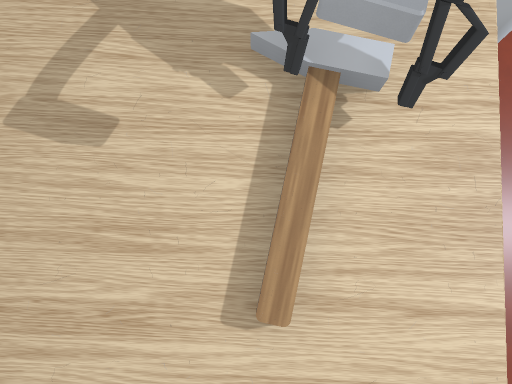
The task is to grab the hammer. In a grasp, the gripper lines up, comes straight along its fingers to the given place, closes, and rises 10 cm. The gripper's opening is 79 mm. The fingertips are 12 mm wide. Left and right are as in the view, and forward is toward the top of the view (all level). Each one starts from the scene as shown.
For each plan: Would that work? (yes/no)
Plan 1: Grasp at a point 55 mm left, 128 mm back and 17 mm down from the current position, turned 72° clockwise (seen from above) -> no
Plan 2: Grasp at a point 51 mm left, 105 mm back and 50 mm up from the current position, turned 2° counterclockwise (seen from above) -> no
